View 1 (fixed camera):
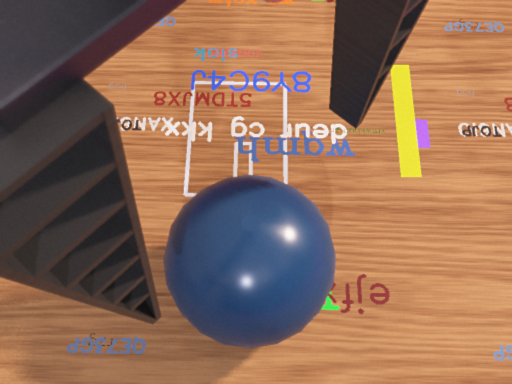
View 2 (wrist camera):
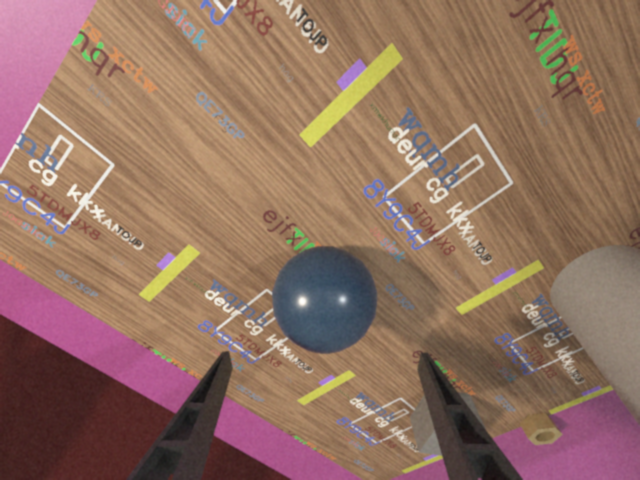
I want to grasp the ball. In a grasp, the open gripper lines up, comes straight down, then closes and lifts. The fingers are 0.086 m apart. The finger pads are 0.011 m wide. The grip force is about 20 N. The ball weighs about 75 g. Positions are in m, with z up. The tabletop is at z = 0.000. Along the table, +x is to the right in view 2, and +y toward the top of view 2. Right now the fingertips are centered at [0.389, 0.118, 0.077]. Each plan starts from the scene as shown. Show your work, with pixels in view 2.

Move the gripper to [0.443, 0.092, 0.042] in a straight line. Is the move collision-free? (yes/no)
Path of the gripper's tip: [324, 360] to [413, 343]
Height above the table: 0.077 m to 0.042 m
After 0.039 m, a finger hits the ball at [300, 342].
Answer: no

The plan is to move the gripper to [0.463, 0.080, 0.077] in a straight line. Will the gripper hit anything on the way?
Path of the gripper's tip: [324, 360] to [467, 413]
Height above the table: 0.077 m to 0.077 m
Nothing is in the way.
Answer: No.
